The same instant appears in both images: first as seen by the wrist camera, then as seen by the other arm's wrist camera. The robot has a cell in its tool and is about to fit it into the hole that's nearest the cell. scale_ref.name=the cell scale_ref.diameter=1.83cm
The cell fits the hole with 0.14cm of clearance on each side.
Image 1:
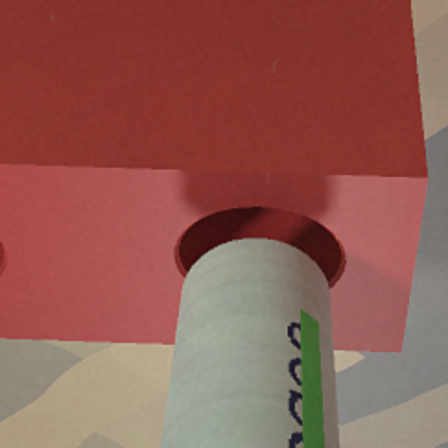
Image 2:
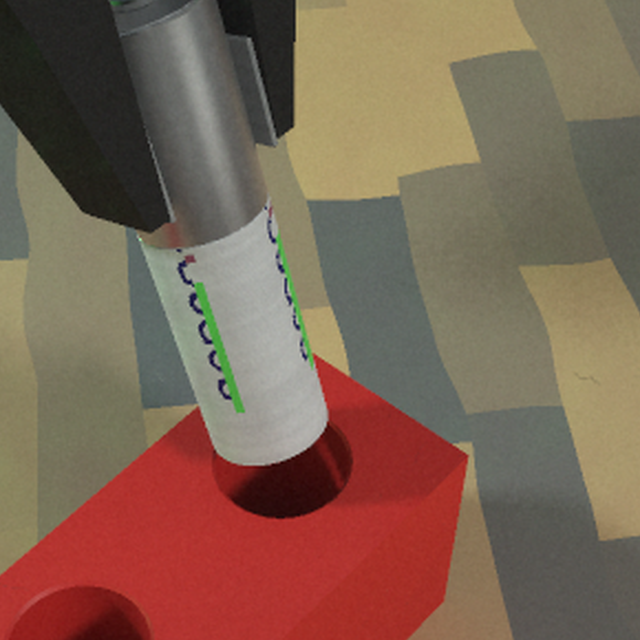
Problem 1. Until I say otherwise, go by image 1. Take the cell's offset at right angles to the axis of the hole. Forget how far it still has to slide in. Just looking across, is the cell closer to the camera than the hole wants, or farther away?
closer

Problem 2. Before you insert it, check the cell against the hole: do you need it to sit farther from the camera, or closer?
Farther

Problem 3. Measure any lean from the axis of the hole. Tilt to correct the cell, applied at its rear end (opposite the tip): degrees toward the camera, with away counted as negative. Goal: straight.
-18°

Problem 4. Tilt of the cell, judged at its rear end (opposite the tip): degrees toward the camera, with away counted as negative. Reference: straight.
18°

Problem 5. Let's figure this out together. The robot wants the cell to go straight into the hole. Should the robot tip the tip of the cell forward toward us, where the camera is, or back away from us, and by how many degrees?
Forward toward us, 18 degrees.
